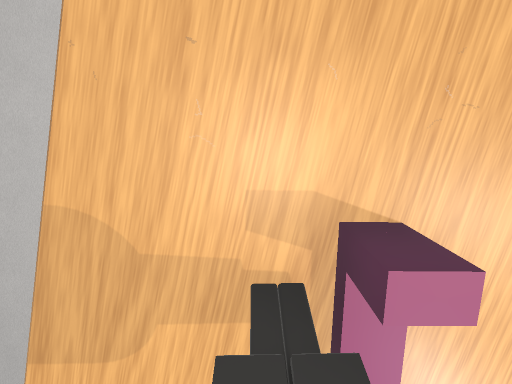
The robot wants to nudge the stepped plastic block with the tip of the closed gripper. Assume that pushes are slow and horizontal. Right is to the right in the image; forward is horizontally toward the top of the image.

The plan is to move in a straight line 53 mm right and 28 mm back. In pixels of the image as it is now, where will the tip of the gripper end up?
[384, 354]

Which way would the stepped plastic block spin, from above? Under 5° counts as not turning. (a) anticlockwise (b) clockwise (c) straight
a

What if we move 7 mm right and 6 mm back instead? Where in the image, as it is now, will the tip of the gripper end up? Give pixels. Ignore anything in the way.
[292, 313]
